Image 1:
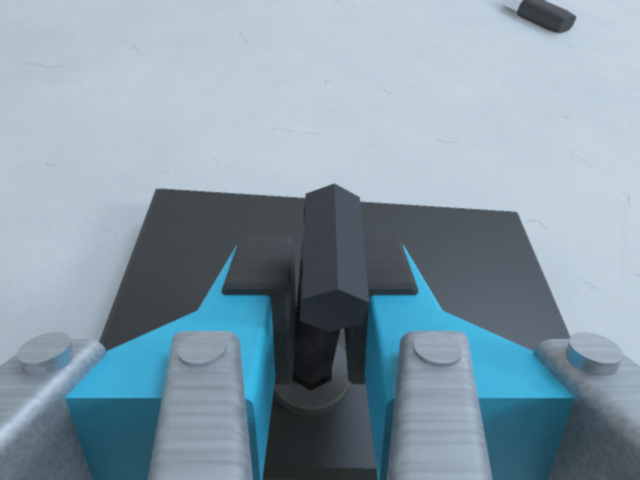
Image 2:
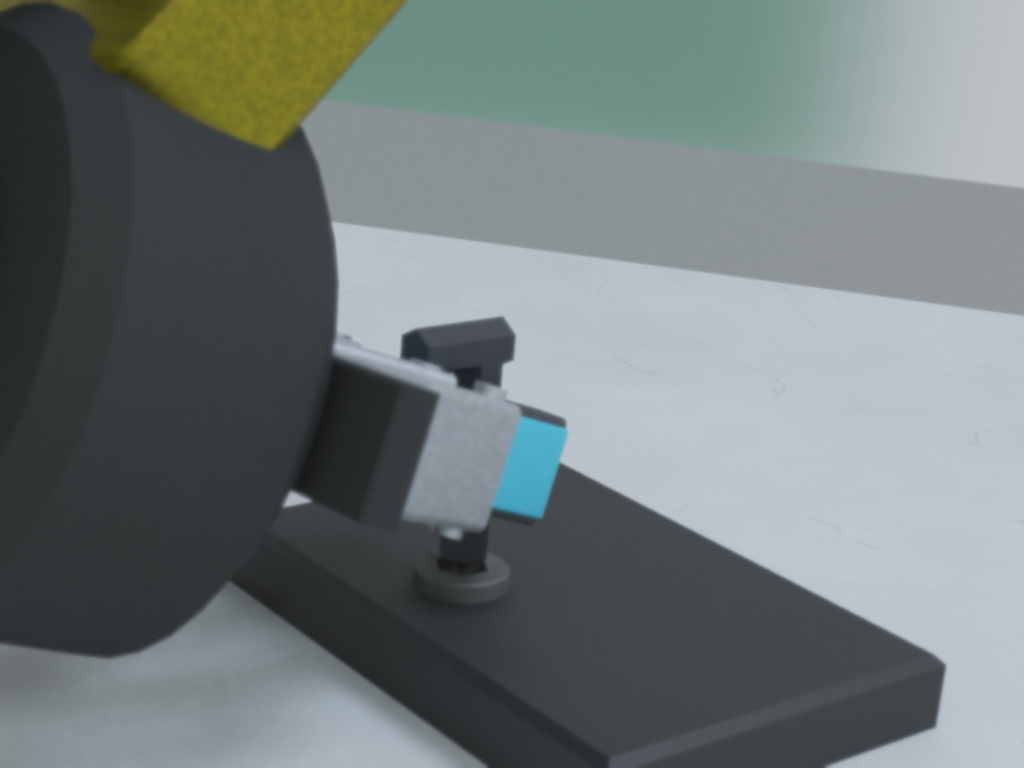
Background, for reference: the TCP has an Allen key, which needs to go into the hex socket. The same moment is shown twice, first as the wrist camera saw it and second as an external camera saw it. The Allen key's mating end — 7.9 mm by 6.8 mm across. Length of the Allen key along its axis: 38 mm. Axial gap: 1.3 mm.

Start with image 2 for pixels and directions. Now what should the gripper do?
It's lined up and straight, so push it straight in.
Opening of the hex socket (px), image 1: [310, 367]
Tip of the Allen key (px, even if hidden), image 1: [311, 363]
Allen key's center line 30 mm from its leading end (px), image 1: [328, 252]
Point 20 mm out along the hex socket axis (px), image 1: [320, 303]
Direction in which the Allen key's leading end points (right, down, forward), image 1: [-0.09, 0.68, 0.73]
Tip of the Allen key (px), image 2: [462, 556]
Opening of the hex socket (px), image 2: [461, 564]
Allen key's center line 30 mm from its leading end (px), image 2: [477, 372]
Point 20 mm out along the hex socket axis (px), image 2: [471, 443]
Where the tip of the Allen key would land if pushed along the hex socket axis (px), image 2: [461, 564]
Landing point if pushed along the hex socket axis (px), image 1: [310, 367]
